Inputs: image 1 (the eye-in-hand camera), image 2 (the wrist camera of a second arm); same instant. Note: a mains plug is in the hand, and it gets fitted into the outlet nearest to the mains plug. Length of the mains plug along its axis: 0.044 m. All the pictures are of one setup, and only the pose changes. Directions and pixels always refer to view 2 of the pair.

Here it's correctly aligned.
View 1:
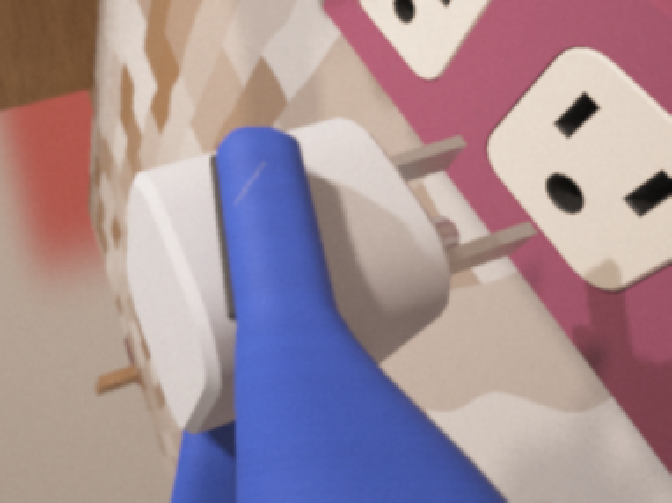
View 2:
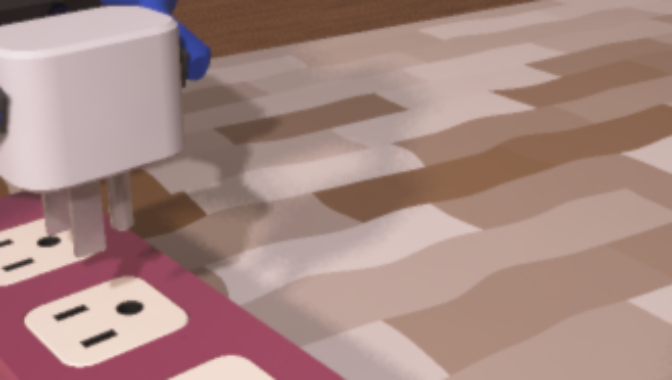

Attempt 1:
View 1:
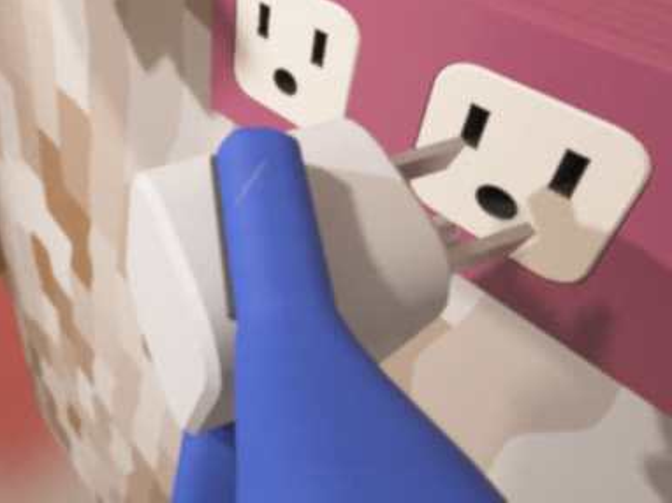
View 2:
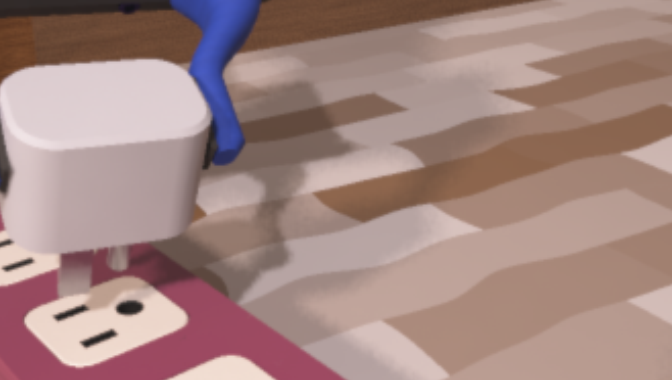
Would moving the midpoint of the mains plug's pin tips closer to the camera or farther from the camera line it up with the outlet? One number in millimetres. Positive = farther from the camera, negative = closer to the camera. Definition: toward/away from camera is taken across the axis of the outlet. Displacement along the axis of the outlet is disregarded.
0.4

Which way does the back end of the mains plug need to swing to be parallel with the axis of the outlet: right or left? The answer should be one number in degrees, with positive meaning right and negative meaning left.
-7.9

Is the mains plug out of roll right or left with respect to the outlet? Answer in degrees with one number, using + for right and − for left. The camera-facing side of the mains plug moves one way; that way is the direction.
-14.7

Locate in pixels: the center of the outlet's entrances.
[106, 317]

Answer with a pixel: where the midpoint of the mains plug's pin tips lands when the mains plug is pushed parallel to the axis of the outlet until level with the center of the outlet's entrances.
[96, 319]

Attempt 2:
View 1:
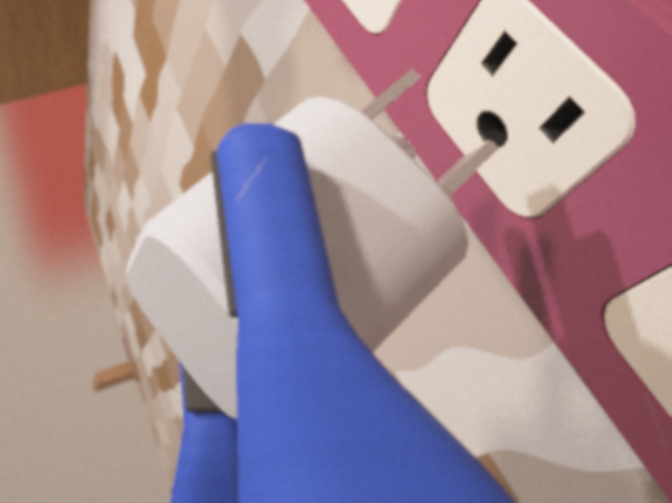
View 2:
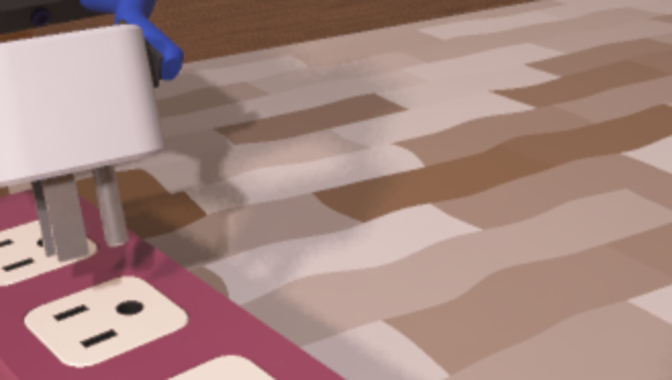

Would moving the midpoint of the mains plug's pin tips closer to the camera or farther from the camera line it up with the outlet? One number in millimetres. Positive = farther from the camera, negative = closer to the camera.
0.2

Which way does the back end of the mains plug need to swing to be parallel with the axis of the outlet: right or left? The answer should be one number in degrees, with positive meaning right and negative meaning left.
5.5

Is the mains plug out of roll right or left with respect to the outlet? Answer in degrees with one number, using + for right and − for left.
-11.3

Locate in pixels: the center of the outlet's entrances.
[106, 317]

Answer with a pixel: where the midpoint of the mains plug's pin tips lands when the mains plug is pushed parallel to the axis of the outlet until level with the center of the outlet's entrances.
[98, 318]
